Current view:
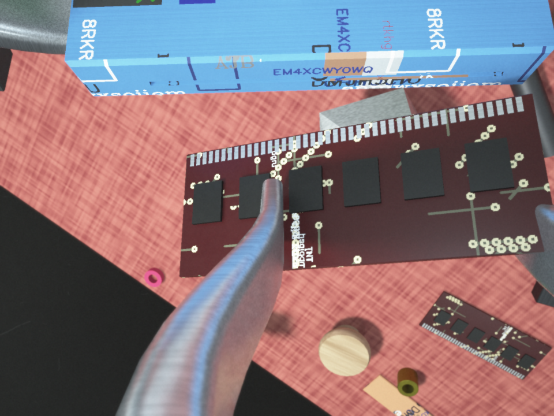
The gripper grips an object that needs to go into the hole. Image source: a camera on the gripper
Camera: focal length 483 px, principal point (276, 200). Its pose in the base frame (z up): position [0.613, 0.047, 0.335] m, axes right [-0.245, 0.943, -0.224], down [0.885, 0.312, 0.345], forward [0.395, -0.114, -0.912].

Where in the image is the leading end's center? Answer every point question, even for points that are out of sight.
(337, 128)

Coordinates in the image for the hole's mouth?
(325, 78)

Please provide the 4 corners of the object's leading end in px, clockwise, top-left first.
(193, 153), (521, 94), (520, 98), (196, 155)

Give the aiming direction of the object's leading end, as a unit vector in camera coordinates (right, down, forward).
[0.00, -0.95, 0.31]

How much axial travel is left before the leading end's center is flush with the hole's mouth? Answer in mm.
11.8 mm

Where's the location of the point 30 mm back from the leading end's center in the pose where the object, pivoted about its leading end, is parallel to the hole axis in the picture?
(343, 245)

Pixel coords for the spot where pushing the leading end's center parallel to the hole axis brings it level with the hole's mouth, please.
(335, 87)

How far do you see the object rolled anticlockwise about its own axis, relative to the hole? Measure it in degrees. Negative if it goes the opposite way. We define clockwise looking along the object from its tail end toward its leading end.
21

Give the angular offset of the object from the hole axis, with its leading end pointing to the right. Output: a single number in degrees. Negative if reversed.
1

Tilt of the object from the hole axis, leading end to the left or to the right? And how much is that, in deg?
right, 1 deg

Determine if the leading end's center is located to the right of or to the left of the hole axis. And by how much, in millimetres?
right, 2.4 mm

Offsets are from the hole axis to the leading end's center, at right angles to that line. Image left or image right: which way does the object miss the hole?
Image right

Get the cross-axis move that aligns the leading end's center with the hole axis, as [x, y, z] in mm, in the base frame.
[-2.0, -2.7, 4.1]

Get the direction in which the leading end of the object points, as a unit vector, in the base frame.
[-0.72, -0.33, -0.61]

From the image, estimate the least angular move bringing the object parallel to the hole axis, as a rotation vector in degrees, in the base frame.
[-1, 2, 0]

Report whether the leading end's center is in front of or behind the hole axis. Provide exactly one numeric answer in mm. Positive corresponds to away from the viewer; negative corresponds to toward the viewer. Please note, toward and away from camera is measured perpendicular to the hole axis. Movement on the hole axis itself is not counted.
4.8

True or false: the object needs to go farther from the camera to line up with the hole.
False

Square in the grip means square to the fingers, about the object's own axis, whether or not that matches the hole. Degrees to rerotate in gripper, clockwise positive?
+21°

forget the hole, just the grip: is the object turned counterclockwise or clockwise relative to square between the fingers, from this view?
counterclockwise

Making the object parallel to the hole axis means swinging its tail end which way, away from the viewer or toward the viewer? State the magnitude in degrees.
away, 2 deg

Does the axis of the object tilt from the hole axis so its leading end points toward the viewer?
no
